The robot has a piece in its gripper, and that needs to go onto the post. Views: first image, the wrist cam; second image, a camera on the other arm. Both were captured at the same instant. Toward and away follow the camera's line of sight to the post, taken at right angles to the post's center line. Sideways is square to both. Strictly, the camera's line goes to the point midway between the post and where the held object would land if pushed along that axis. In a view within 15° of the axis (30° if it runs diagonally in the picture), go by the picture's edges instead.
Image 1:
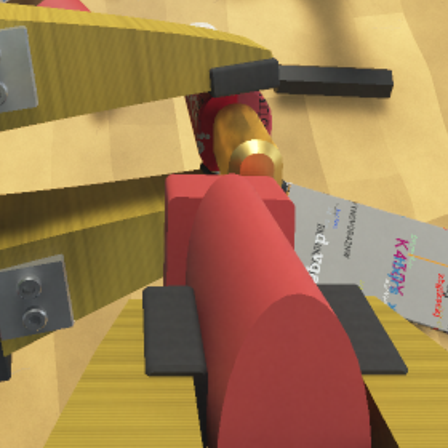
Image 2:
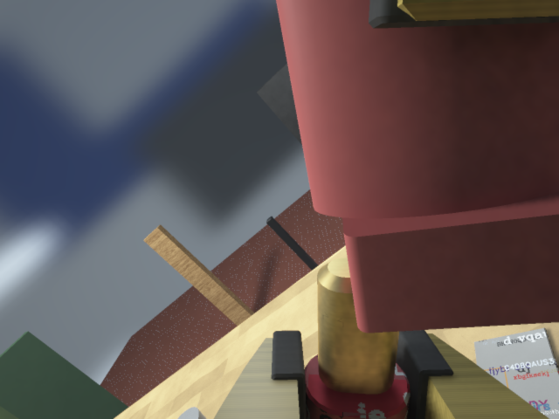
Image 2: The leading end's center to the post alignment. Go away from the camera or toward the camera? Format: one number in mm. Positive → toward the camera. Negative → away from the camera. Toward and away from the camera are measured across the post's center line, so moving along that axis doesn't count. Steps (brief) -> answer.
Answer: Image 2: leading end at x=438, y=281, post at x=360, y=267
Image 1: leading end at x=218, y=242, post at x=256, y=182
Let g be the gap along the axis, d the offset away from image 2's camera, and s the offset to the right in image 2
s ≈ 13.0 mm
In image 2 it looks -1.2 mm out along the axis: 0.83 g + 0.55 d - 0.06 s = -1.2
In image 1 it looks -11.5 mm across the axis (right is positive): 0.79 d - 0.61 s = -11.5
Solving: g = 2.5 mm, d = -4.5 mm
So: -4.5
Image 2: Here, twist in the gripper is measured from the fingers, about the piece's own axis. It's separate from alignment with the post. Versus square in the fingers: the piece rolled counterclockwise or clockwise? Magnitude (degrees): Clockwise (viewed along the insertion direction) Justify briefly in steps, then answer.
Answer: Across its leading end, its midline runs from x=353, y=288 to x=531, y=273
Square in the fingers, that would run from x=353, y=290 to x=529, y=271
So it's rolled about 2° clockwise
So: clockwise, 2°
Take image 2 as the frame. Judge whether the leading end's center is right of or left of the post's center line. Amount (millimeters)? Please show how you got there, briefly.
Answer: Leading end at x=438, y=281, post at x=360, y=267
Gap along the axis ≈ 2.5 mm
Pushed straight on, it lands at x=436, y=293
Its miss has a component of 77.6 px right
Scale that way ≈ 5.97 px/mm
Offset = 77.6 / 5.97 = 13.0 mm
So: right, 13.0 mm
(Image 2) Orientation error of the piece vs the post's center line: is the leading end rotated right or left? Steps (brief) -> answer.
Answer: Leading end at x=438, y=281
30 mm back along its center line: x=433, y=92
If it were straight, that would be at x=469, y=87
The difference has a component of 36.7 px left
At about 8.59 px/mm, that's 36.7 / 8.59 = 4.3 mm
Its rear end leans asin(4.3 / 30) = 8° that way, so its leading end points right
So: right
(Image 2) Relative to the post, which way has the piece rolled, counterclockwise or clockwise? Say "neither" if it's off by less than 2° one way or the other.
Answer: neither
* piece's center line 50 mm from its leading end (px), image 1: x=268, y=394
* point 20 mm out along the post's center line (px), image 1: x=278, y=232
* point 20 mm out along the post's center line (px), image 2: x=365, y=166
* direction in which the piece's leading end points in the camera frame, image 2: [0.20, 0.90, 0.39]
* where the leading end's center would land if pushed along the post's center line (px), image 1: x=217, y=236
